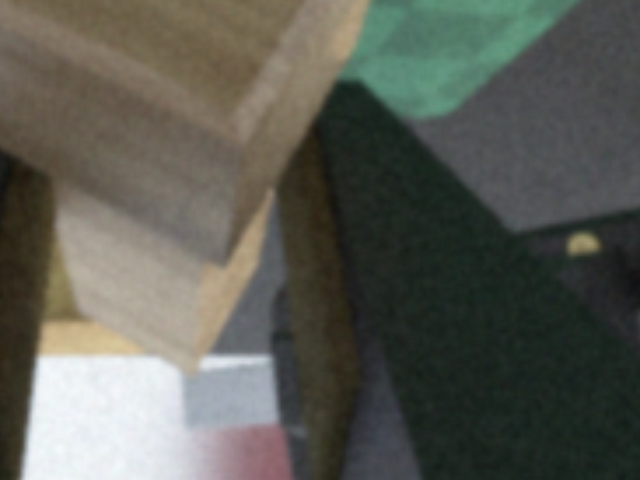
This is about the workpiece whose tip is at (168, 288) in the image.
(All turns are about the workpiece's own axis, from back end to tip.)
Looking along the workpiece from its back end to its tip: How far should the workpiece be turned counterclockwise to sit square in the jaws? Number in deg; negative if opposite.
30
